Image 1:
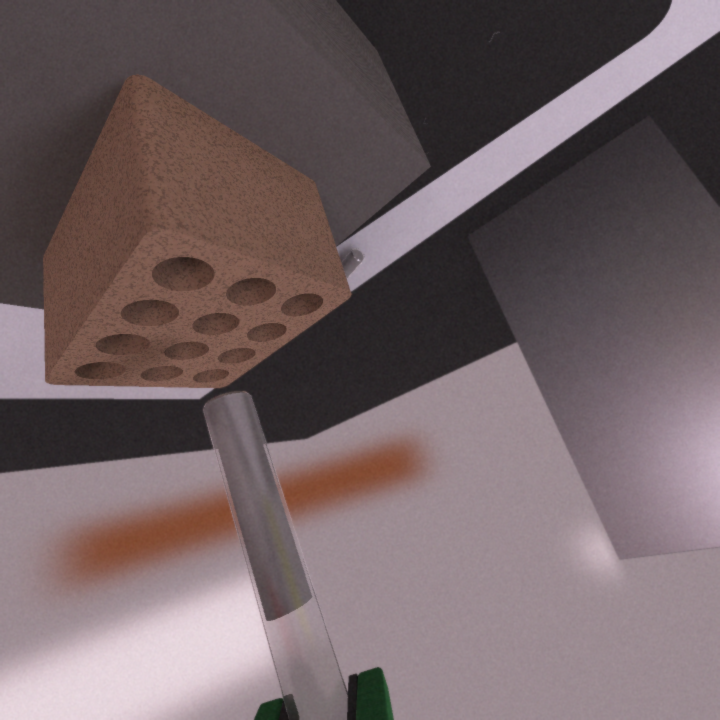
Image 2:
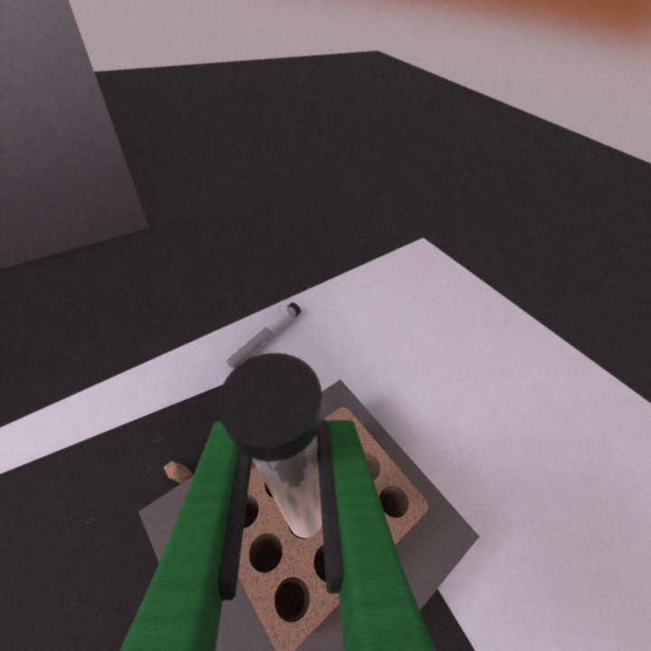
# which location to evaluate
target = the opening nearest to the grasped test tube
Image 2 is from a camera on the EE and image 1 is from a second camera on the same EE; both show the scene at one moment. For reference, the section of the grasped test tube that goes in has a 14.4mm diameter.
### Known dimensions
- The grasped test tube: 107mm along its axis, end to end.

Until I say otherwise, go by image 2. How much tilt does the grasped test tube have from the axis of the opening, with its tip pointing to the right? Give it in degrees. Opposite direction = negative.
6
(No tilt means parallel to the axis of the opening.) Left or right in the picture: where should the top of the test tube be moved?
Right
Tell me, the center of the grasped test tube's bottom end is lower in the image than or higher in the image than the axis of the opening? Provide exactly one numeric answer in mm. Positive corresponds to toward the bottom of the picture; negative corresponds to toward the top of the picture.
3.8
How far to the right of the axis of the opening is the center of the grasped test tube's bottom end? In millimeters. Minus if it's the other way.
-0.2
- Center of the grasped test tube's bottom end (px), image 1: [226, 400]
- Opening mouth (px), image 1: [216, 324]
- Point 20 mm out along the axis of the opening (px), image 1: [226, 378]
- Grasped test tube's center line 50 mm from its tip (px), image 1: [278, 570]
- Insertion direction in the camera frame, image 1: [-0.28, -0.90, 0.32]
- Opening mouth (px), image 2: [303, 520]
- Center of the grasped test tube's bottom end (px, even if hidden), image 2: [305, 517]
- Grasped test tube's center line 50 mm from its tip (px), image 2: [296, 485]
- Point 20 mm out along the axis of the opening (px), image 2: [305, 511]
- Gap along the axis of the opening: 28.6 mm
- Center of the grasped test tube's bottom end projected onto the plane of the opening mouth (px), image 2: [302, 529]
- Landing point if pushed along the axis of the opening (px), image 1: [212, 319]
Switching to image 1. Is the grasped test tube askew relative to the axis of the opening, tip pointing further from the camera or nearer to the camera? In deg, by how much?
Further, 2°
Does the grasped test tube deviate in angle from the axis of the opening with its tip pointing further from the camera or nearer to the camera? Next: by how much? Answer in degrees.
Further, 2°
